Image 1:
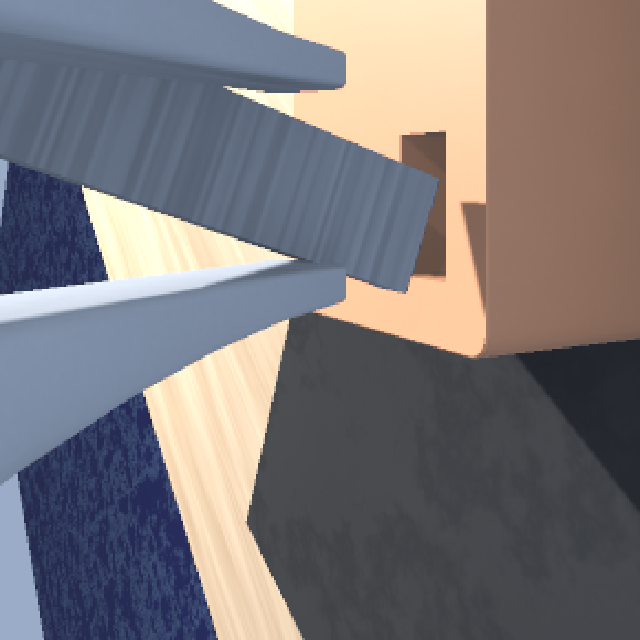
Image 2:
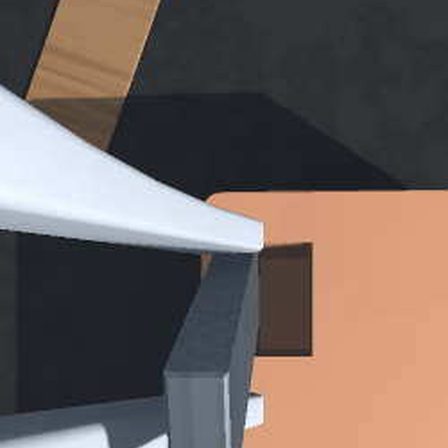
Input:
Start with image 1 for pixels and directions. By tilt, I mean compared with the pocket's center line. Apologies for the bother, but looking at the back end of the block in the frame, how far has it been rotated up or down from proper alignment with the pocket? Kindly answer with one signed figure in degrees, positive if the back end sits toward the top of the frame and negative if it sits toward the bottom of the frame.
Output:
+19°
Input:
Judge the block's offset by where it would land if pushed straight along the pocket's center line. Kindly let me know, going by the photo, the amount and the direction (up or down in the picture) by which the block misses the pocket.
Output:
Down, 4.0 mm
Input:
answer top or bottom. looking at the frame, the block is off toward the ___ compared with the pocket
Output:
bottom
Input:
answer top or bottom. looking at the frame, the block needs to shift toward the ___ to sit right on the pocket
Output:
top
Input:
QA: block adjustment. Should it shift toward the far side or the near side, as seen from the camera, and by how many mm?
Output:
Far side, 6.7 mm
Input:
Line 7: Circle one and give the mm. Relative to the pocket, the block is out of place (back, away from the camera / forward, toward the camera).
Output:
Forward, toward the camera, 6.7 mm
